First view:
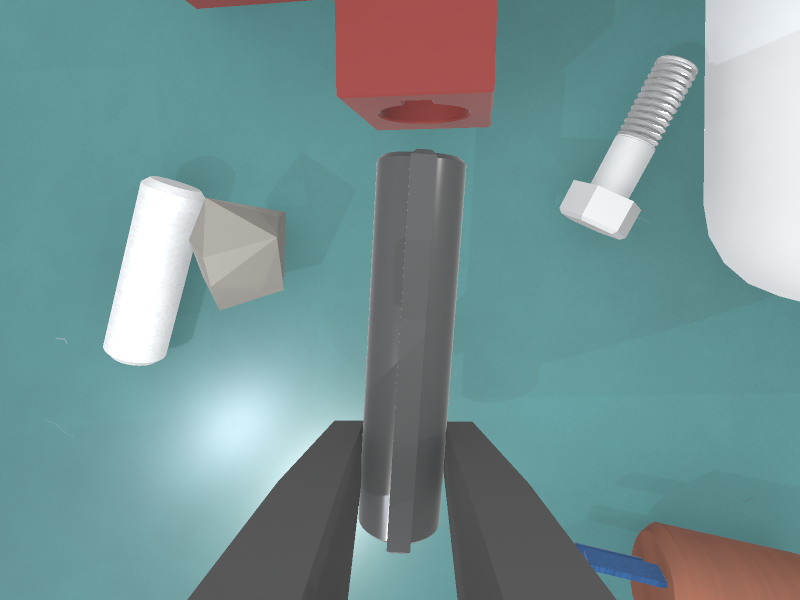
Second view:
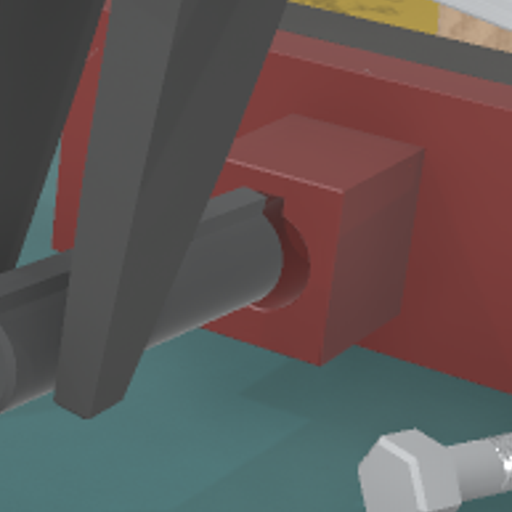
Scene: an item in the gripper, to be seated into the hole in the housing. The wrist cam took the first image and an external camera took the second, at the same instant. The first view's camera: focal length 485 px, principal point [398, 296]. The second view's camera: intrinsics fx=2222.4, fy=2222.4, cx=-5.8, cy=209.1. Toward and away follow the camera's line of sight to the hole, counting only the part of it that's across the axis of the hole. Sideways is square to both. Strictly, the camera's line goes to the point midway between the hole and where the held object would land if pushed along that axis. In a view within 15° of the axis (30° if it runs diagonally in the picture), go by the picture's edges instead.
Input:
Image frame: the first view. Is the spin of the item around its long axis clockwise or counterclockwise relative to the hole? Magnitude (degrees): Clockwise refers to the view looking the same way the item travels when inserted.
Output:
9° clockwise

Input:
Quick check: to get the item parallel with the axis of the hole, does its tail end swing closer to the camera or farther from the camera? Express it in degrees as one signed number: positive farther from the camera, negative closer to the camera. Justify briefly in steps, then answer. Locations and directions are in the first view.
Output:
Tip at [421, 158]
50 mm back along its center line: [406, 392]
If it were straight, that would be at [419, 391]
The difference has a component of 2.4 px closer to the camera
At about 1.61 px/mm, that's 2.4 / 1.61 = 1.5 mm
Its tail end leans asin(1.5 / 50) = 2° that way, so its tip points farther from the camera
Answer: +2

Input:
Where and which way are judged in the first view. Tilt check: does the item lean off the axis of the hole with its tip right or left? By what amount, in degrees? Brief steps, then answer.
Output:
Tip at [421, 158]
50 mm back along its center line: [406, 392]
If it were straight, that would be at [419, 391]
The difference has a component of 12.7 px left
At about 4.54 px/mm, that's 12.7 / 4.54 = 2.8 mm
Its tail end leans asin(2.8 / 50) = 3° that way, so its tip points right
Answer: 3° right

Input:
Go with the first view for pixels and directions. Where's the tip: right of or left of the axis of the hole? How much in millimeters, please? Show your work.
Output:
Tip at [421, 158], hole at [424, 114]
Gap along the axis ≈ 9.4 mm
Pushed straight in, it lands at [422, 110]
Its miss has a component of 2.1 px left
Scale that way ≈ 4.85 px/mm
Offset = 2.1 / 4.85 = 0.4 mm
Answer: 0.4 mm left

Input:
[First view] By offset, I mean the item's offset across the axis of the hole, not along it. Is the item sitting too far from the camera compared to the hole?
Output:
No
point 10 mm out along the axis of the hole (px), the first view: [423, 163]
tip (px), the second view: [240, 251]
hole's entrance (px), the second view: [261, 259]
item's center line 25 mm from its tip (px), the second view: [164, 282]
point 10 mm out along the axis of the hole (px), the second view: [235, 274]
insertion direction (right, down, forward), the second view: [0.56, -0.24, 0.79]
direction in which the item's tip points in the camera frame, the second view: [0.60, -0.19, 0.77]
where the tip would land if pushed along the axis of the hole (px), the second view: [265, 238]

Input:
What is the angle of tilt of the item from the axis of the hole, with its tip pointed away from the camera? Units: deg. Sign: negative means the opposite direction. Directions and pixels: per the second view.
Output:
-1
